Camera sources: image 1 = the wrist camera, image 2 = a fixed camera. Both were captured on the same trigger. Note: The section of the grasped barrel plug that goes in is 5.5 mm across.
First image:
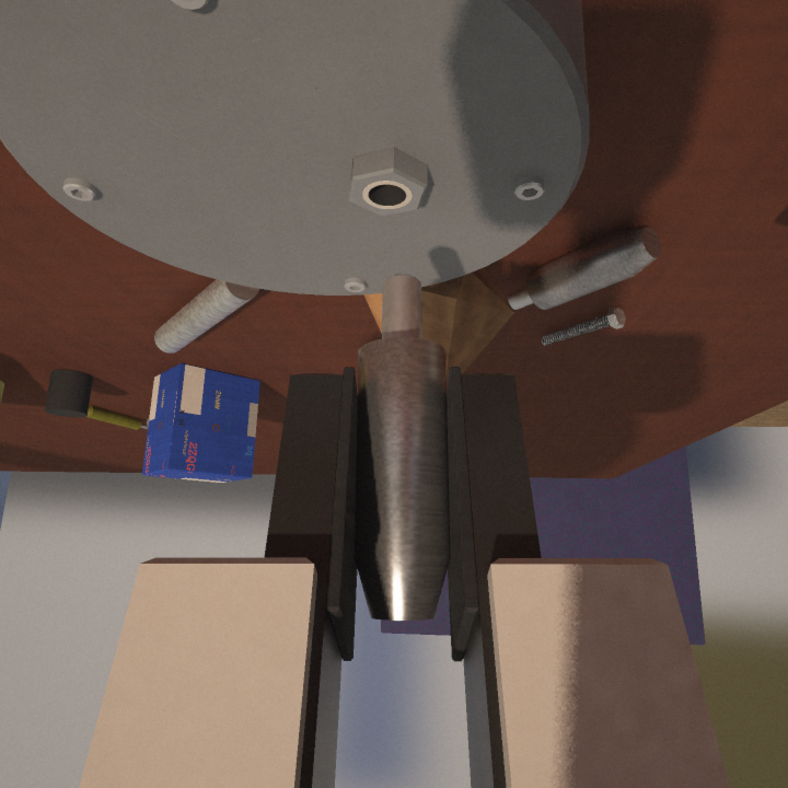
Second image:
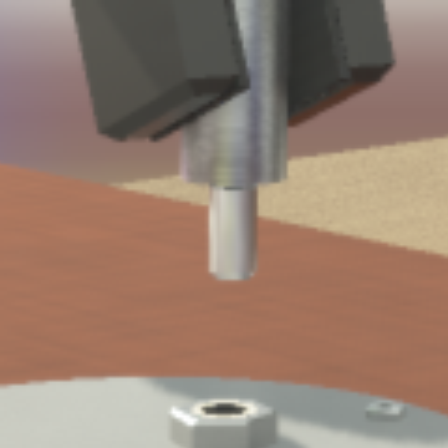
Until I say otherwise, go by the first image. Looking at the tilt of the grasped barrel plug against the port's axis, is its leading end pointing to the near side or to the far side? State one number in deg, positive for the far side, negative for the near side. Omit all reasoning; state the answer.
+1

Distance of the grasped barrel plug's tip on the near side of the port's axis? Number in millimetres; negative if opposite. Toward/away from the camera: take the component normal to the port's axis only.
+2

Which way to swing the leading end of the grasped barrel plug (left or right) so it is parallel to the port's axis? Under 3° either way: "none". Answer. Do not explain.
none

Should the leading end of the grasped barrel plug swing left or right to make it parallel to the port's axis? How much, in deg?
1° right
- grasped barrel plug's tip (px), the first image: (401, 279)
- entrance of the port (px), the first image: (387, 195)
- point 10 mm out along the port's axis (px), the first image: (385, 255)
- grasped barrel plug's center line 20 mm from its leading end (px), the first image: (402, 417)
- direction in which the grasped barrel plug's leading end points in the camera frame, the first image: [0.00, -0.96, 0.27]
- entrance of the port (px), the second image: (224, 409)
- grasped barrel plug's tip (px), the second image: (232, 277)
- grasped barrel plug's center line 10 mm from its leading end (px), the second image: (233, 187)
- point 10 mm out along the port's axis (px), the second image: (224, 323)
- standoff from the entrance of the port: 15 mm
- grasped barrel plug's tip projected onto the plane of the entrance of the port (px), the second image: (232, 403)
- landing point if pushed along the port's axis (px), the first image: (403, 188)

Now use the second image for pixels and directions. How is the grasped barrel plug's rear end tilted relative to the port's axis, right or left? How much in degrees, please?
0°

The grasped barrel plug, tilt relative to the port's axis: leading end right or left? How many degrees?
0°
